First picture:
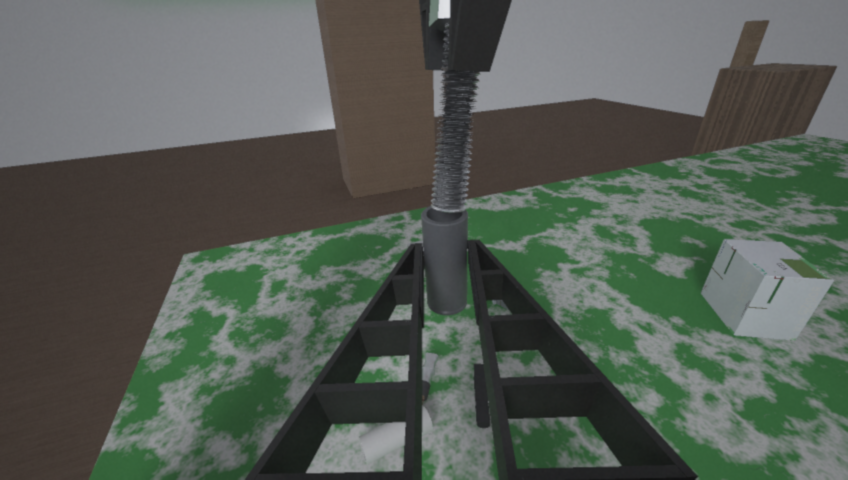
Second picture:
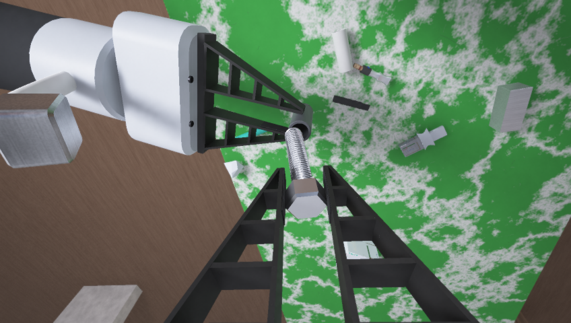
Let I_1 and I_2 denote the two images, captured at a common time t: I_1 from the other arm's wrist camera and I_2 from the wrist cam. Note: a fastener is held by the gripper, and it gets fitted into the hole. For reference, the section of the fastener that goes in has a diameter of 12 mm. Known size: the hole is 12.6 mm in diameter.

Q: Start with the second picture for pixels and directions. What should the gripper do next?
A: Swing the fastener's rear end 13° to the left and 7° nearer to the camera, pivoting on its leading end. Shift the fastener 3.7 mm to the right and 1.2 mm nearer to the camera. Then guide it straight in.
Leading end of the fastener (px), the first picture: (448, 208)
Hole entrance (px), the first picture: (444, 213)
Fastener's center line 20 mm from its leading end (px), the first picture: (453, 146)
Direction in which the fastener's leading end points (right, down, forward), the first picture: [-0.07, 0.95, 0.31]
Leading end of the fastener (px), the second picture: (293, 134)
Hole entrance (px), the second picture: (299, 131)
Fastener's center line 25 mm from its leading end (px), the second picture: (297, 157)
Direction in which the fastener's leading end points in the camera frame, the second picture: [-0.07, -0.63, 0.77]
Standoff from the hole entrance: 3.8 mm
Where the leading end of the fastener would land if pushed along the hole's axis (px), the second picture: (294, 132)
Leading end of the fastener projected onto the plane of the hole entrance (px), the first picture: (448, 218)
